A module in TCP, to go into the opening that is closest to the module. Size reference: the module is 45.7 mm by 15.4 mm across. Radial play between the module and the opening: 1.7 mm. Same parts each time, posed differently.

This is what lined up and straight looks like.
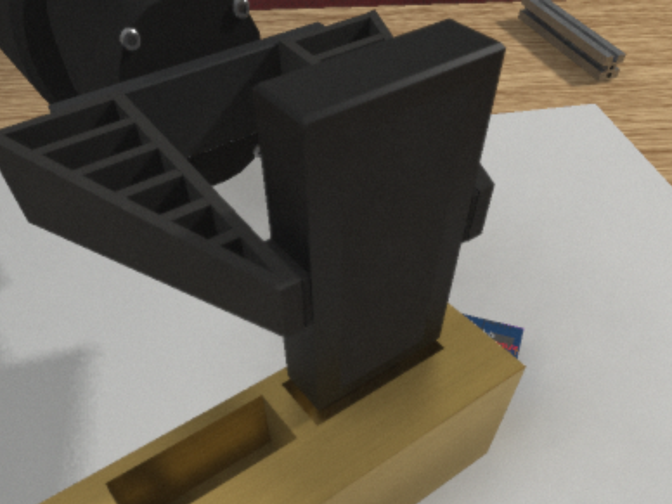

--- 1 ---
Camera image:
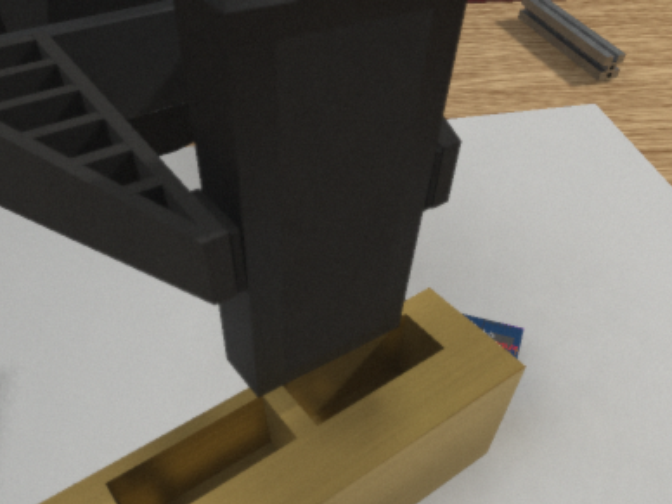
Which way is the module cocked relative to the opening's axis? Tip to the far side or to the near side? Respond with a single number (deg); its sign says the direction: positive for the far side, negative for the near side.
-3
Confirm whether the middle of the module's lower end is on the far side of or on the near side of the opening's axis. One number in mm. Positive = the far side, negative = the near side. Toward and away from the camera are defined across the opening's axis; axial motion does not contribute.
-8.0
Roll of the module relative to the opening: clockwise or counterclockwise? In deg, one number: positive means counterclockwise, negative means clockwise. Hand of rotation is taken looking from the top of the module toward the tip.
0
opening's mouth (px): (364, 365)
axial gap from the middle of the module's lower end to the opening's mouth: 18.3 mm
